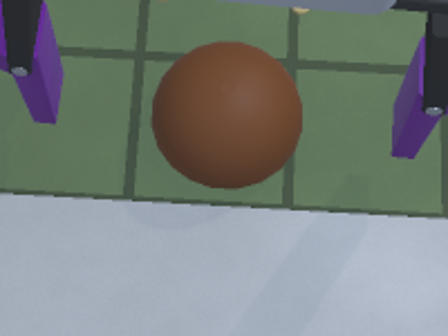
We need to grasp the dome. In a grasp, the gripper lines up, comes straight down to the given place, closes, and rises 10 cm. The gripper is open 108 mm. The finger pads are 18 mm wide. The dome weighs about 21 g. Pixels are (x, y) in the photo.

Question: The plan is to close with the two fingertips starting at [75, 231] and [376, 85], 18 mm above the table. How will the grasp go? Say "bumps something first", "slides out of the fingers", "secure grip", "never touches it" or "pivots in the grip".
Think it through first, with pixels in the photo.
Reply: Way in: clear.
The fingers overlap it by 6 mm from their tips.
They meet a corner or a slope.
That's too steep for friction to hold.
Answer: slides out of the fingers
